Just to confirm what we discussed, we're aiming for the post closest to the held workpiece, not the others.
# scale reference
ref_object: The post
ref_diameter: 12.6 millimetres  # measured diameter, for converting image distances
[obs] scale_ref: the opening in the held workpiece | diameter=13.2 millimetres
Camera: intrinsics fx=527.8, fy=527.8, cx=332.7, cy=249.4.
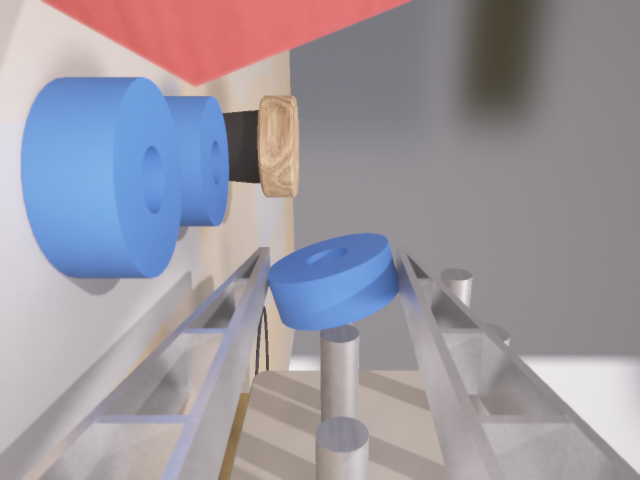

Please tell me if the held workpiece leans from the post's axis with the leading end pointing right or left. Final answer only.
right

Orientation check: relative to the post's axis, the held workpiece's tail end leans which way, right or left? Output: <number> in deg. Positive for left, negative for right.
16

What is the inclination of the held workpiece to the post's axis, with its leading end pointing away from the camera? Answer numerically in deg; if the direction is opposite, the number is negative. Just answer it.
-4

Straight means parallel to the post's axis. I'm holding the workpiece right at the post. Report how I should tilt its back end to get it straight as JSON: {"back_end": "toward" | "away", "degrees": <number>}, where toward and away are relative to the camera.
{"back_end": "toward", "degrees": 4}

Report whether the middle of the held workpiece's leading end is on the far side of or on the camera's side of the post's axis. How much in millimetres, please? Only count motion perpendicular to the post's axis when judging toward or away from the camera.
0 mm

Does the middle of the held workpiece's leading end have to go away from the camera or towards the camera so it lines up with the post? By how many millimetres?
0 mm

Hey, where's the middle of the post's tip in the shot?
(339, 332)

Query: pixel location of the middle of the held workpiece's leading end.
(339, 300)

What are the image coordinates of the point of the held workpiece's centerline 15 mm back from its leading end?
(326, 256)

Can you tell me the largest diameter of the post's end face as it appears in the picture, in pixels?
39 px

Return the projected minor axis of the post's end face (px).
19 px

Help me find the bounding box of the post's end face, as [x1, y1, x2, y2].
[320, 323, 359, 342]

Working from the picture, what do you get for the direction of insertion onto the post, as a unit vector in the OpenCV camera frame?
[0.00, 0.94, 0.35]

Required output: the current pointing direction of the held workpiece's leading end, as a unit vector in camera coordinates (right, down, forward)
[0.28, 0.92, 0.27]

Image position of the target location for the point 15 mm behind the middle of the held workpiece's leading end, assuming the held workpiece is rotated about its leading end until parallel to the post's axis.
(340, 255)

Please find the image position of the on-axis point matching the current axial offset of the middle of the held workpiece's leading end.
(339, 300)

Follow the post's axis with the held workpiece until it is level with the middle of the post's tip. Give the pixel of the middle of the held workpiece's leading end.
(339, 332)
